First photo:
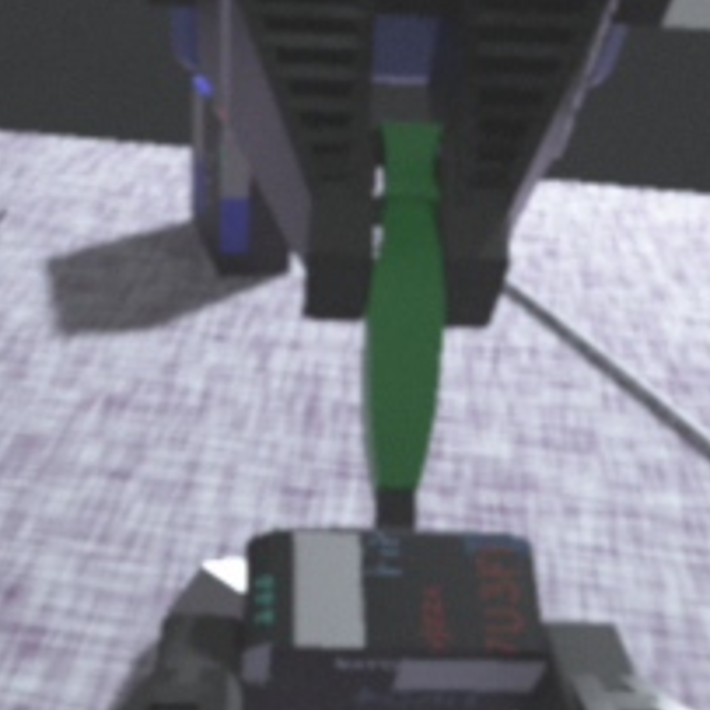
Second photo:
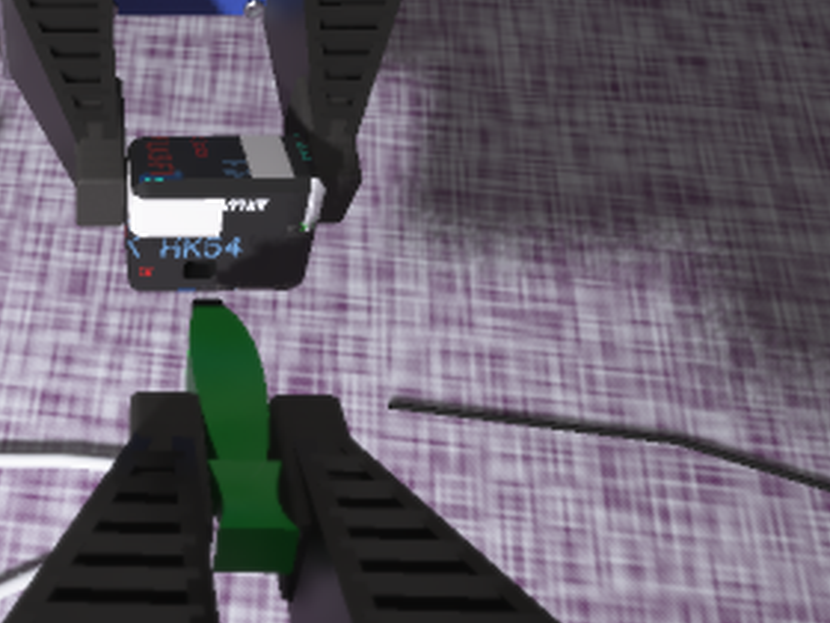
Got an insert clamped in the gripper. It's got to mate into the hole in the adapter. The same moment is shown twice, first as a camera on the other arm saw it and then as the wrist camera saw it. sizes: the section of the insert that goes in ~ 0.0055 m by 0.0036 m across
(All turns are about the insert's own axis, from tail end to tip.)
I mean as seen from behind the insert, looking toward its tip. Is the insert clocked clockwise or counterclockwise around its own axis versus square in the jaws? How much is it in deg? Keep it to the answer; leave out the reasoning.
0°
